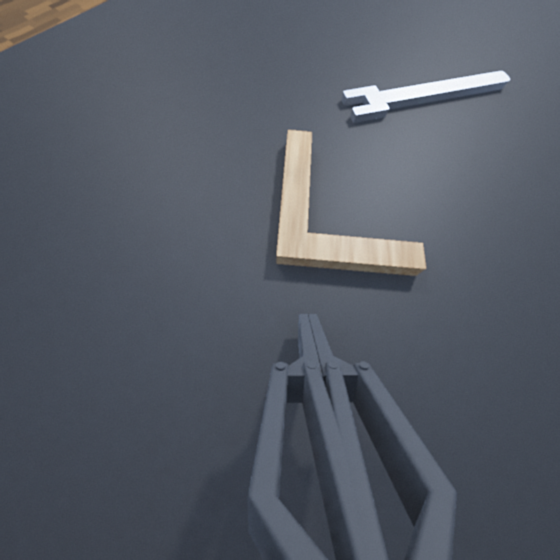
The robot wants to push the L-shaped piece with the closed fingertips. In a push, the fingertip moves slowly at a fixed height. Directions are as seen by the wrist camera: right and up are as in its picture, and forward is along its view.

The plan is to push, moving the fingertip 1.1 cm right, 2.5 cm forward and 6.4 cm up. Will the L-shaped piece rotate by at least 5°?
No.

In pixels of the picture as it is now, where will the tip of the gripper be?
(318, 236)
